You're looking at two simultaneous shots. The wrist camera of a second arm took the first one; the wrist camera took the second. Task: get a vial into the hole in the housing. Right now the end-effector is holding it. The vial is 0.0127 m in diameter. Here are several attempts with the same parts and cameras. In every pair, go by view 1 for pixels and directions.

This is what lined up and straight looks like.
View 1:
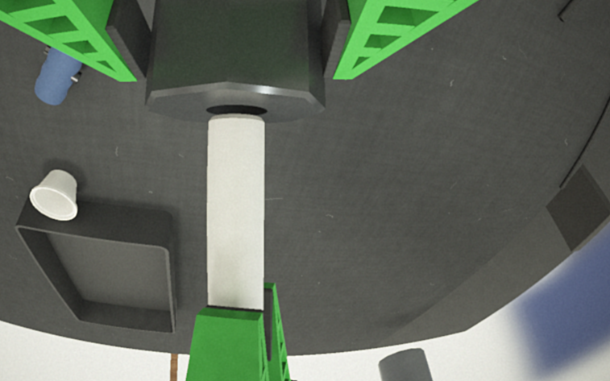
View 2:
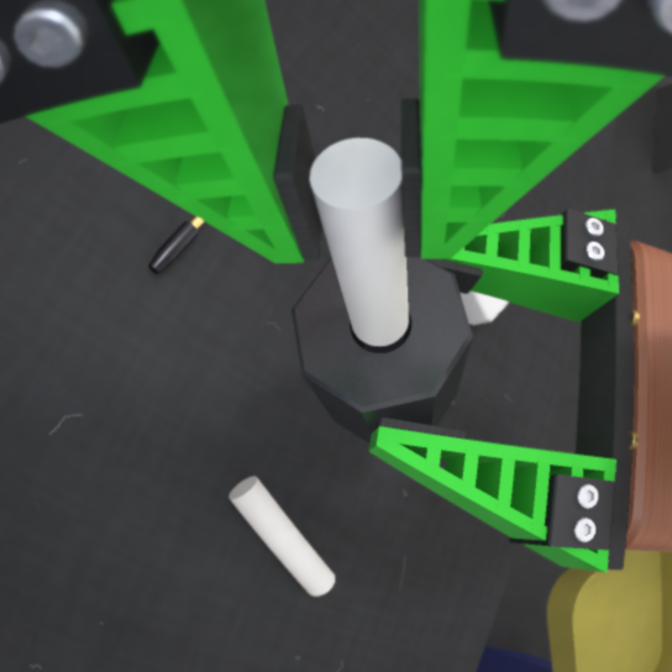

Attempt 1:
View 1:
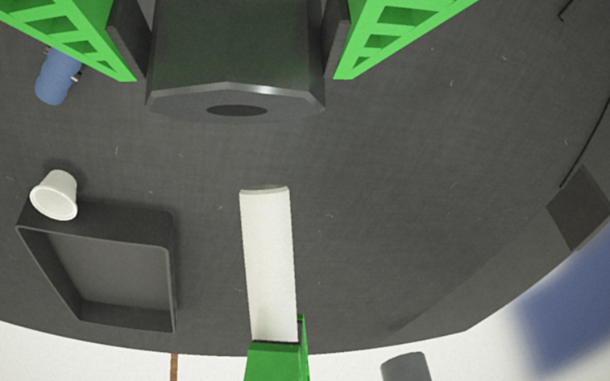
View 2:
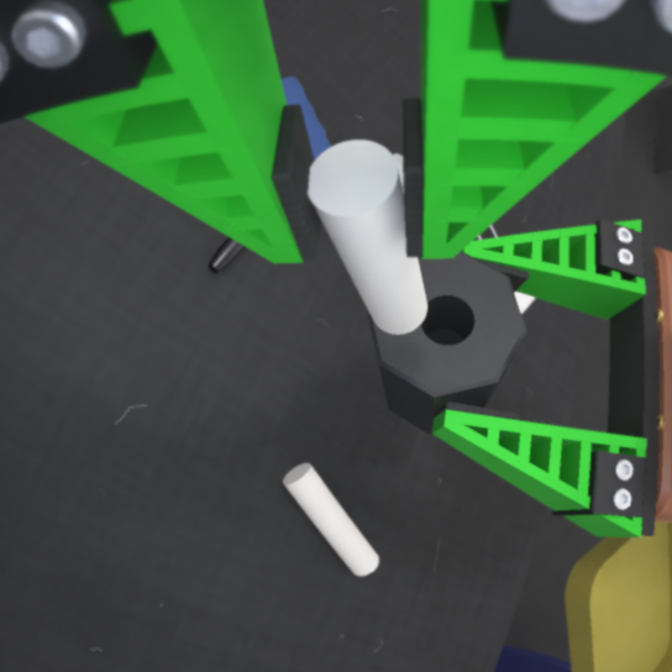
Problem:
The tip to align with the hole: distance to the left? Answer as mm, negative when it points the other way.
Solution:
6.7

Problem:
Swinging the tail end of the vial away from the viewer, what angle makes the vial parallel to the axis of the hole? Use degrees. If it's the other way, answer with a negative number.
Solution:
-5
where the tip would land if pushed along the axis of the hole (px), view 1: (264, 119)
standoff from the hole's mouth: 17.5 mm

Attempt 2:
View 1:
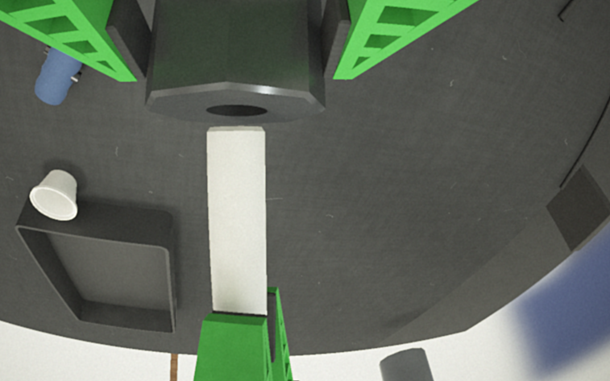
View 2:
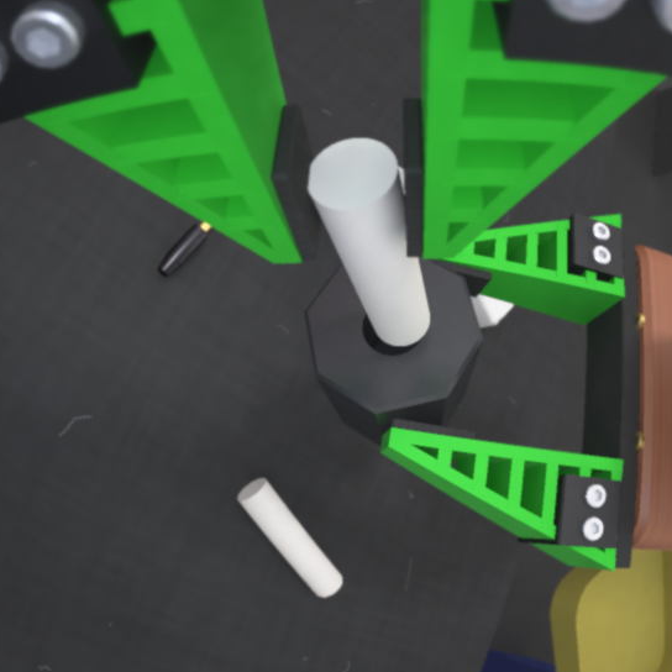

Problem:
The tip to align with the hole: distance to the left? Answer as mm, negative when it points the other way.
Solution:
-0.2

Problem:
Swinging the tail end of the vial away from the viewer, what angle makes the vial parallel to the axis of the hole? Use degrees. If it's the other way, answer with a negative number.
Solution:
-6
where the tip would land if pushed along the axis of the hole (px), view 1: (236, 109)
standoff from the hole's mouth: 4.1 mm

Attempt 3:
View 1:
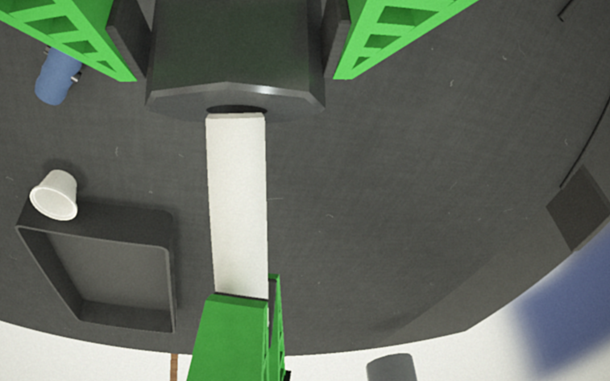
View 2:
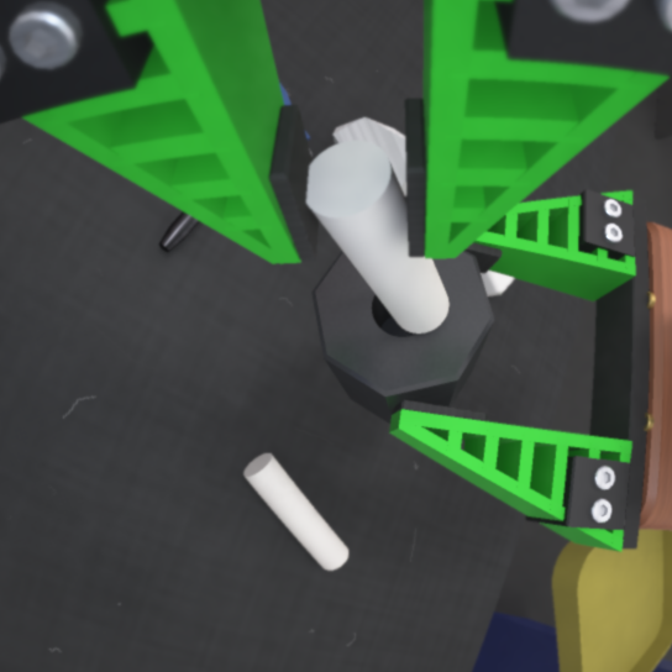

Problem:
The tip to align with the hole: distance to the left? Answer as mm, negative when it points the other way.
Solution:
-0.4

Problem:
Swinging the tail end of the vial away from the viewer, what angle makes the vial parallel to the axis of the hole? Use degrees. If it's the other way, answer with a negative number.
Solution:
-11
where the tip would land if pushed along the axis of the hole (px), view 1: (235, 107)
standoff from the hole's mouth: 1.3 mm
